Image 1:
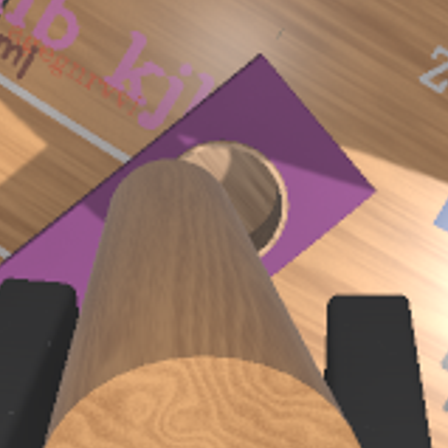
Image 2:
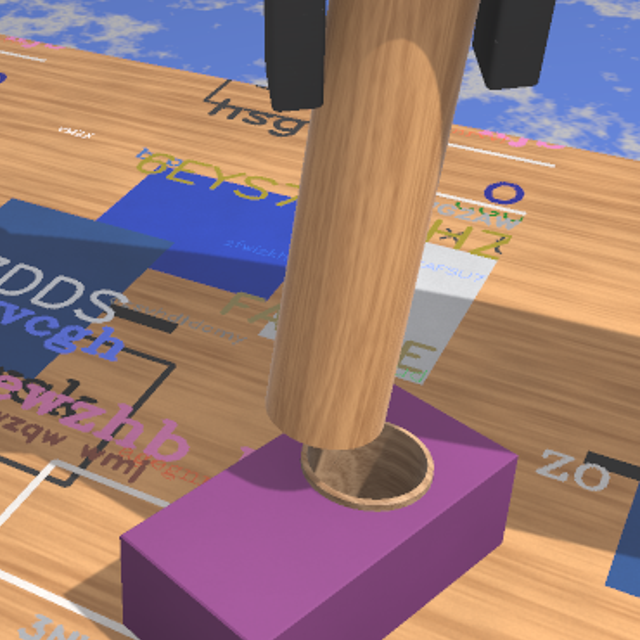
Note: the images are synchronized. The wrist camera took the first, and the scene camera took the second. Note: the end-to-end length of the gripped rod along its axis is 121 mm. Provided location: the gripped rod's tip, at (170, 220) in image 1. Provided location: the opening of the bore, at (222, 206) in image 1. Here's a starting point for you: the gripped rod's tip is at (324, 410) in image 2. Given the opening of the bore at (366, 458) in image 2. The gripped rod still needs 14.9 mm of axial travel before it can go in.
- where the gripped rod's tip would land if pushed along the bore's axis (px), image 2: (320, 461)
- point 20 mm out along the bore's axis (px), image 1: (221, 223)
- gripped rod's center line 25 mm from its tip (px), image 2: (341, 319)
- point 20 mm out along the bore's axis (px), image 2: (373, 389)
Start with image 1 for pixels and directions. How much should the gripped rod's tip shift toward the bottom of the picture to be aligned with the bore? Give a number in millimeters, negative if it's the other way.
-0.5
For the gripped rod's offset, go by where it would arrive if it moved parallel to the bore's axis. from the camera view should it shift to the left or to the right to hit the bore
to the right
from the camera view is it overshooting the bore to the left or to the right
to the left
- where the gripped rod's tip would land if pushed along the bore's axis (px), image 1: (175, 208)
